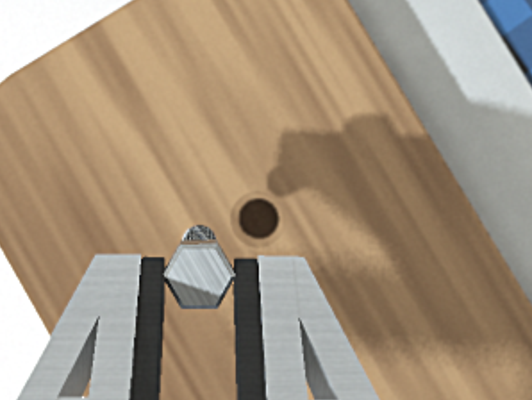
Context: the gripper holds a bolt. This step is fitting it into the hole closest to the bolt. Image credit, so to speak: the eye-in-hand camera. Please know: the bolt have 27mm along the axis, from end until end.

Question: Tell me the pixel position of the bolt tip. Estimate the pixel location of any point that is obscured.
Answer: (199, 241)
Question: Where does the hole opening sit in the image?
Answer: (258, 219)
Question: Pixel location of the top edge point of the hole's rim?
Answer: (258, 198)
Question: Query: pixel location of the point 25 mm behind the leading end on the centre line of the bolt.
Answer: (199, 274)
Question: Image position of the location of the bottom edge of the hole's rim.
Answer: (258, 240)
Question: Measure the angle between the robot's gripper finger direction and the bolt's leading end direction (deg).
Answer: 20 degrees
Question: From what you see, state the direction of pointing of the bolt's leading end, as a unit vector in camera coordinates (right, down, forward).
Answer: [0.00, 0.04, 1.00]
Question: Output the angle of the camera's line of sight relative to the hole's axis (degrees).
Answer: 7 degrees
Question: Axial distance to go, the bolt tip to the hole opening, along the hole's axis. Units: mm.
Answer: Can't tell exactly from nearly end-on: about 20 to 42 mm. A side view would help.
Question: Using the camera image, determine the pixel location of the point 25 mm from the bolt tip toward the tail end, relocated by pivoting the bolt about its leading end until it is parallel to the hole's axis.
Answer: (170, 270)
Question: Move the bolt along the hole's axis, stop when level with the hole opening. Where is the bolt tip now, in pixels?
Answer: (221, 221)
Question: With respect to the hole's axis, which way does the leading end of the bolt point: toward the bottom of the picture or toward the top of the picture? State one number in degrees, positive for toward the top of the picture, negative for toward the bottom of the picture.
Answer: 1
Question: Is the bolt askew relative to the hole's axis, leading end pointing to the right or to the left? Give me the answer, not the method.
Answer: left
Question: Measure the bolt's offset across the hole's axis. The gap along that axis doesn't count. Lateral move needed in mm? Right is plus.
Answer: 4.7 mm
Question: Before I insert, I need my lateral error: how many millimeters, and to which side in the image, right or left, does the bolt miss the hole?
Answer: 4.7 mm, left
